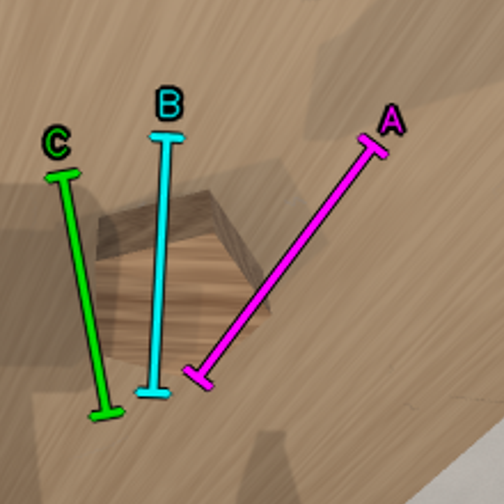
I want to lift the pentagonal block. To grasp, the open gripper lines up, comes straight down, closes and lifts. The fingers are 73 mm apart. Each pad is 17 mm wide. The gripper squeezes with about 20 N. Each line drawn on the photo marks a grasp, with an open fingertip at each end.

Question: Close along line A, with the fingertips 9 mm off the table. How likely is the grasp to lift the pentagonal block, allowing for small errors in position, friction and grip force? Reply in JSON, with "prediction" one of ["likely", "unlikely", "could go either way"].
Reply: {"prediction": "likely"}
